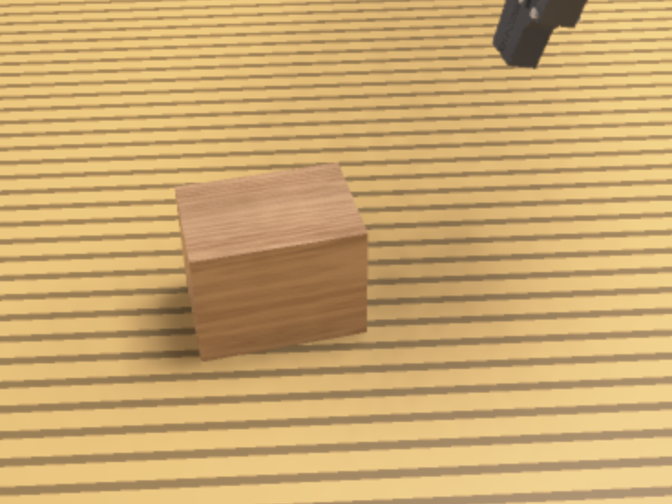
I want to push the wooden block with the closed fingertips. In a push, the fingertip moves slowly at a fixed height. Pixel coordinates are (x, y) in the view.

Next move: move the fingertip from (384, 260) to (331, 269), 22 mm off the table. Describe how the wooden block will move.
It slides along with almost no turn.
